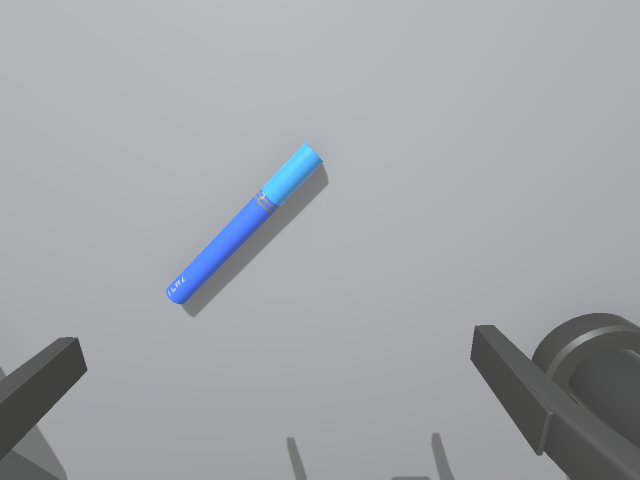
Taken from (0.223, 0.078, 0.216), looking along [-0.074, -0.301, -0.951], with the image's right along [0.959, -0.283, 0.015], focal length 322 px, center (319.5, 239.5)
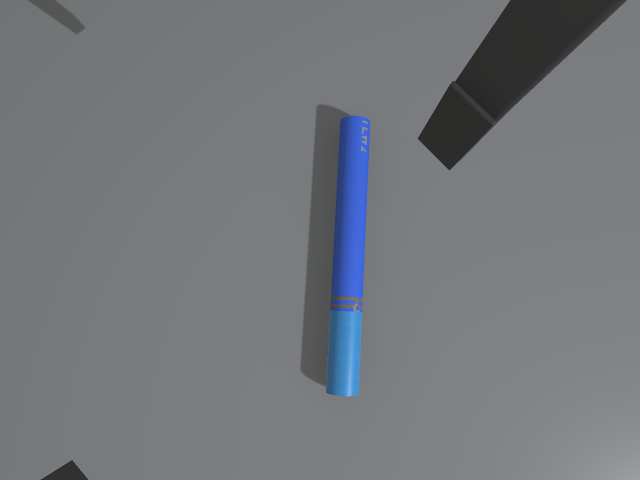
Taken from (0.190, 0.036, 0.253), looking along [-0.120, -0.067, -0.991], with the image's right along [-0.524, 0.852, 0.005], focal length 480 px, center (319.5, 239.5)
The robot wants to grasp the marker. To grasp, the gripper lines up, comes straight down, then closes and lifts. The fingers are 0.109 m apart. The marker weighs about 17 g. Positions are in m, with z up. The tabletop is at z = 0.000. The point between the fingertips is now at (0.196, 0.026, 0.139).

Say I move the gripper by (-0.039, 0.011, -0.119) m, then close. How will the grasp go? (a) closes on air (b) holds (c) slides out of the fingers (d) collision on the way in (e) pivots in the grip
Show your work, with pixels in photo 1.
Open fingertips: (147, 233) and (320, 228)
Their height above the table: 0.021 m
Way in: clear.
Between the pads: nothing. They close 0.004 m short of it.
Answer: a
